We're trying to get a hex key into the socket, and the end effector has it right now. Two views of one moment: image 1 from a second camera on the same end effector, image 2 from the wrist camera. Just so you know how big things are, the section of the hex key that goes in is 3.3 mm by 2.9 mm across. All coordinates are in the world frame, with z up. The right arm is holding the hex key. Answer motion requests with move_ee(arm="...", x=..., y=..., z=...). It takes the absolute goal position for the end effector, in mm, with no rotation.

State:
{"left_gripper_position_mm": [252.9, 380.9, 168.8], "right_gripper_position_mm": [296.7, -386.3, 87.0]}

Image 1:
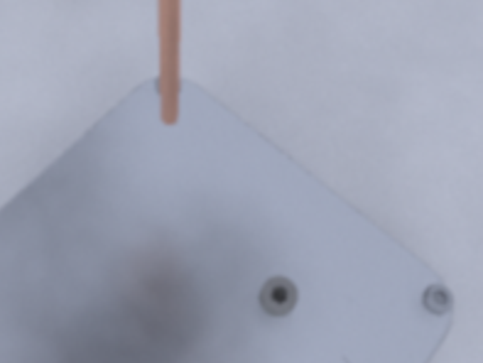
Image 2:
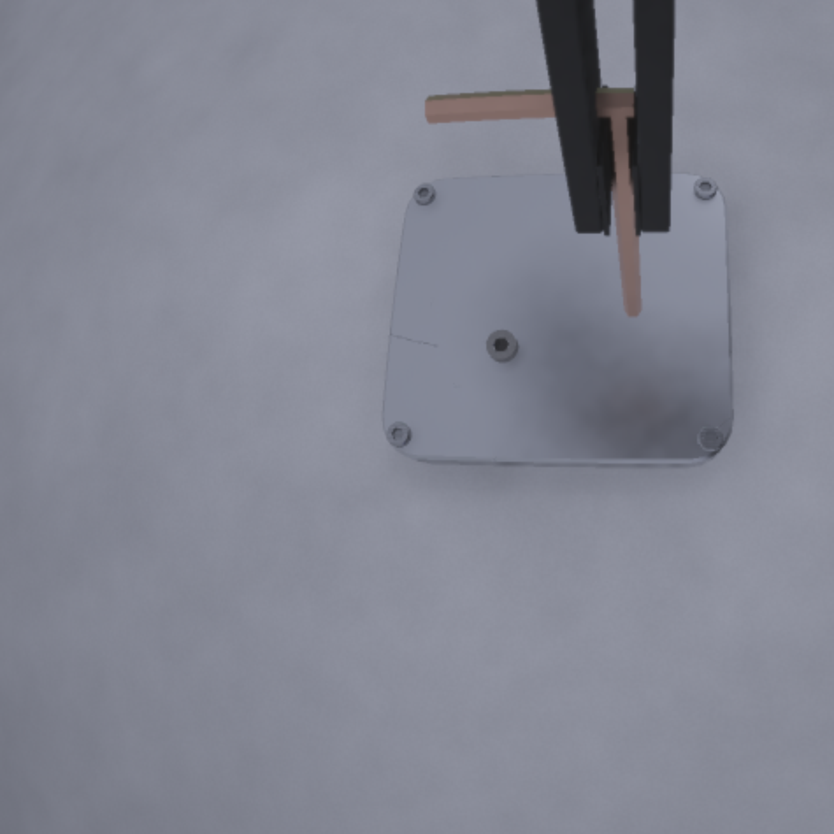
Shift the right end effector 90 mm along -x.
move_ee(arm="right", x=206.7, y=-386.3, z=87.0)
